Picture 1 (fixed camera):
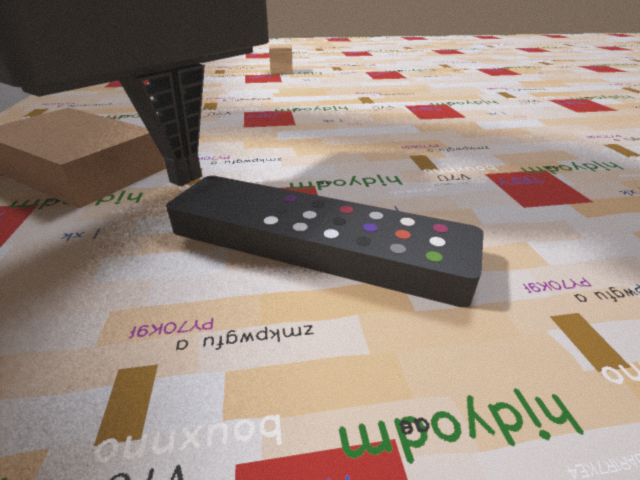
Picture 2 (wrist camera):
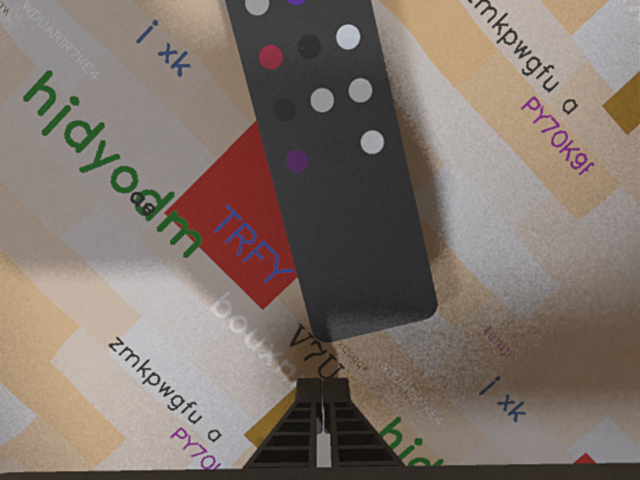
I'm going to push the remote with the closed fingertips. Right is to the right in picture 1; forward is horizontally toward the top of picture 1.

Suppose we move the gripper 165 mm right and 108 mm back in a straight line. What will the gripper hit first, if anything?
The remote
